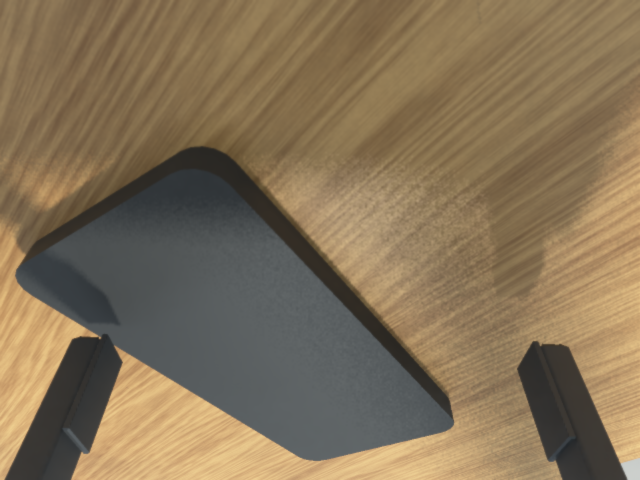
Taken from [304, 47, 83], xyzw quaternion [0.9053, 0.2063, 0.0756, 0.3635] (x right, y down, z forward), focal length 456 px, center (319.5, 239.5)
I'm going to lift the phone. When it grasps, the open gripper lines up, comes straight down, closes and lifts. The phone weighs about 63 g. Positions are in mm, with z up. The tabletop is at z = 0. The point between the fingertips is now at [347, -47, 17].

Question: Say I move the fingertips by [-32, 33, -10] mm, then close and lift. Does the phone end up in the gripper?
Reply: No.
